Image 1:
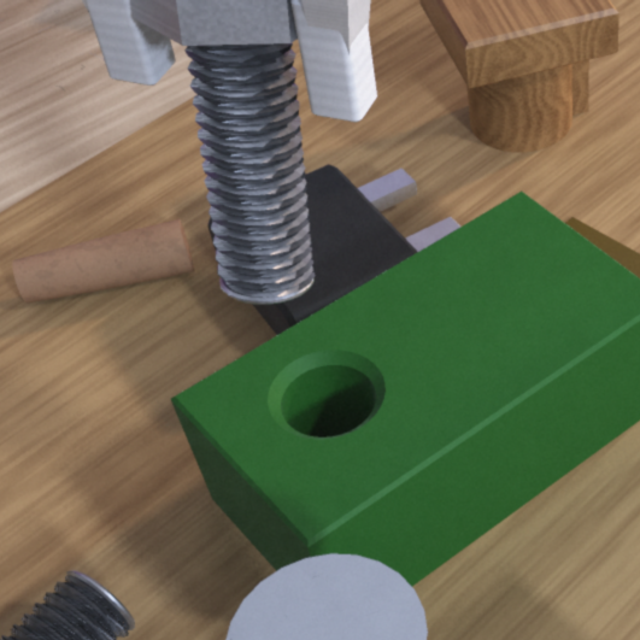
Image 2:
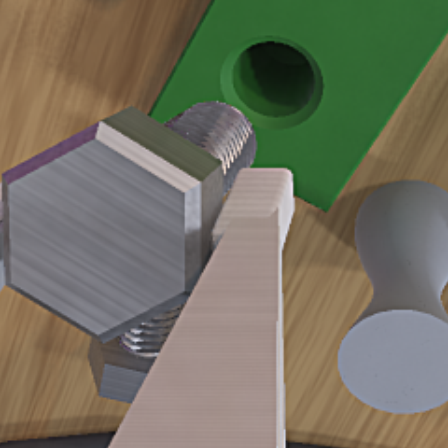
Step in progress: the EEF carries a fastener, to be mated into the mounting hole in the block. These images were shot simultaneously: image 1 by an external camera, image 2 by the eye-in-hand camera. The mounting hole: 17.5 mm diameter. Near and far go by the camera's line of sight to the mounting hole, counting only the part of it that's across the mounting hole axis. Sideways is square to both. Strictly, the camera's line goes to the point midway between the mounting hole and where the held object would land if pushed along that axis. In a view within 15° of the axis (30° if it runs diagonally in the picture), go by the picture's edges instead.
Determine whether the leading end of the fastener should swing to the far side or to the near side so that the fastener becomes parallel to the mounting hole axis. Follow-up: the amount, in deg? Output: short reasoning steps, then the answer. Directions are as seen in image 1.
If it were straight, the fastener would be seen about 48° from end-on
It's seen about 61° from end-on
Its tail end leans 61 - 48 = 13° to the far side, so its leading end points to the near side
=> 13° to the far side
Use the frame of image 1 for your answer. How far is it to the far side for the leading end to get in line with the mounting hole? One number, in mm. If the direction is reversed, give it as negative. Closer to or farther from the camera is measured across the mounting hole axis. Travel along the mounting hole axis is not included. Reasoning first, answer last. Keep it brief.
Image 1: leading end at (267, 282), mounting hole at (326, 393)
Image 2: leading end at (215, 142), mounting hole at (272, 83)
Let g be the gap along the axis, d the offset away from image 1's camera, and s the offset to the right in image 1
s ≈ -4.8 mm
In image 1 it looks 20.1 mm out along the axis: 0.67 g + 0.74 d + 0.01 s = 20.1
In image 2 it looks 13.7 mm out along the axis: 0.44 g - 0.47 d - 0.76 s = 13.7
Solving: g = 26.4 mm, d = 3.3 mm
=> -3.3
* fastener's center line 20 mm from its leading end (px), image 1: (254, 169)
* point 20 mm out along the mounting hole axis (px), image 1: (307, 316)
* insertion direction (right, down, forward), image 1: [0.01, 0.60, 0.80]
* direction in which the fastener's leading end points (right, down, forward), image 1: [-0.05, 0.79, 0.61]
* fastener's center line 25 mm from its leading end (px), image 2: (173, 175)
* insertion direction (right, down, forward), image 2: [0.02, -0.41, 0.91]
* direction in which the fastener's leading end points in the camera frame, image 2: [0.03, -0.14, 0.99]
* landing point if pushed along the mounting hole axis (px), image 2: (243, 83)
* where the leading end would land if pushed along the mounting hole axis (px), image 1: (297, 386)
